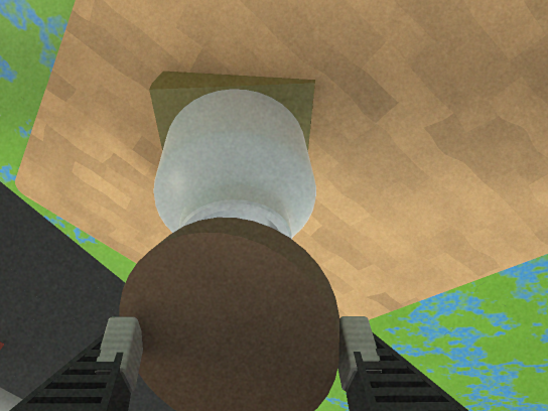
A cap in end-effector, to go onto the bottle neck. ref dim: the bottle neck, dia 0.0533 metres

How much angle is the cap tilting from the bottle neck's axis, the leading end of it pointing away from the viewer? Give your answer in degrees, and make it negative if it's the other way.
26

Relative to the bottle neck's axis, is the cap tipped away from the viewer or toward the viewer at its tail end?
toward

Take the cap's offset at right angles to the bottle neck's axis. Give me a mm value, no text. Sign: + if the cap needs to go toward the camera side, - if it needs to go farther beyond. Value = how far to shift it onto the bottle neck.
-34

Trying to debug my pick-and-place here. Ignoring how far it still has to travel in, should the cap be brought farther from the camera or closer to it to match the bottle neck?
Farther

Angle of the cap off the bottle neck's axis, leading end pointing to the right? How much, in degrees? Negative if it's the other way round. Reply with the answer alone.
15

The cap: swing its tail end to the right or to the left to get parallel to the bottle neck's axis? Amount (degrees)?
right, 15°

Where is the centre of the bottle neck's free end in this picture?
(234, 244)

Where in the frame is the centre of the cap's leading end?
(234, 314)

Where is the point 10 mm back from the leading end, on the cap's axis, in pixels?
(223, 334)

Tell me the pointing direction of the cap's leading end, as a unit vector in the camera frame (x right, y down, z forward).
[0.25, -0.26, 0.93]

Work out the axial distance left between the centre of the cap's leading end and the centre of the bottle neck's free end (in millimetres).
57 mm

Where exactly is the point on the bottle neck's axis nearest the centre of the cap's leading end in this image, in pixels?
(233, 367)

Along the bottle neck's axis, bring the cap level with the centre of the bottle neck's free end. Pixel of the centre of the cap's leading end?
(235, 187)

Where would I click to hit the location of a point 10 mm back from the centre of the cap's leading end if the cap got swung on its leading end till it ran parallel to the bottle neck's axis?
(233, 347)
